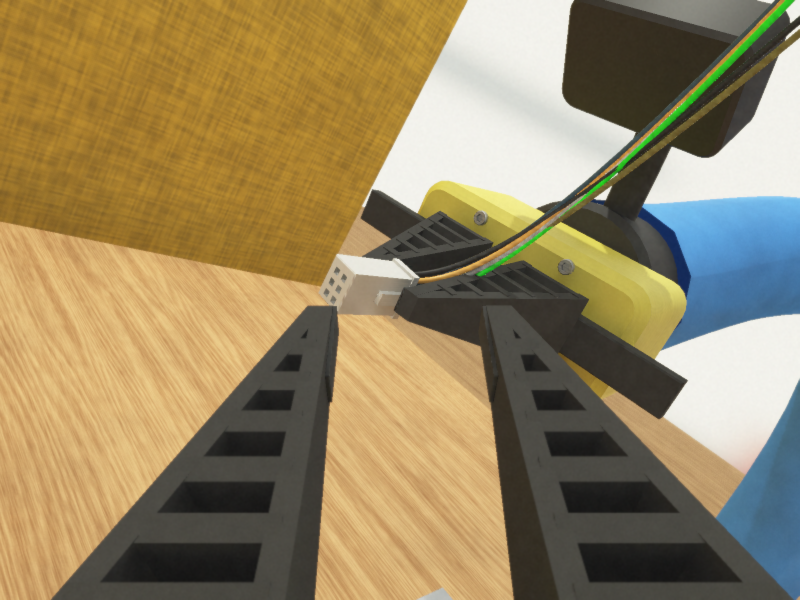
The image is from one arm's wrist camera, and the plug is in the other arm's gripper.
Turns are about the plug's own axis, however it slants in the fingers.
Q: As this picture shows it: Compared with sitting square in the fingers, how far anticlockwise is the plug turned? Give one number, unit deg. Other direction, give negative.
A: -4
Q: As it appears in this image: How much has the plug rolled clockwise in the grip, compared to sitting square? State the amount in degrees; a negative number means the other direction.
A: 4
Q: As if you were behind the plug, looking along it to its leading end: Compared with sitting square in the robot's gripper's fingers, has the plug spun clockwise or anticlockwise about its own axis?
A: anticlockwise
